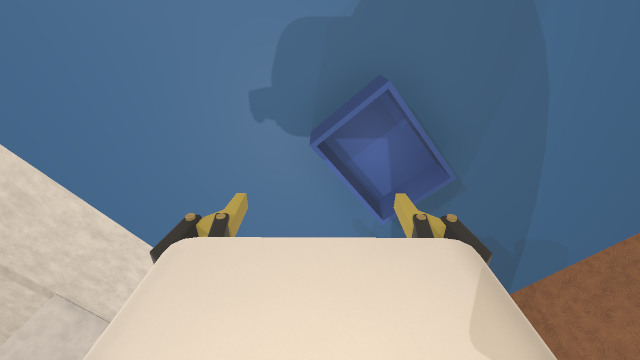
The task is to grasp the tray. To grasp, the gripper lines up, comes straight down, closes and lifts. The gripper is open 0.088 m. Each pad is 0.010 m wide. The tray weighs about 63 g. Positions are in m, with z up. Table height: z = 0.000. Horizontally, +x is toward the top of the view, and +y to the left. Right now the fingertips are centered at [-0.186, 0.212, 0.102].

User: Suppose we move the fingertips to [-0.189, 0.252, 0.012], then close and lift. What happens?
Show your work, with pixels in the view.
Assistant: Open fingertips: [228, 150] and [326, 151]
Their height above the table: 0.012 m
Way in: a finger hits the tray at [330, 168].
Answer: A finger hits the tray on the way in.
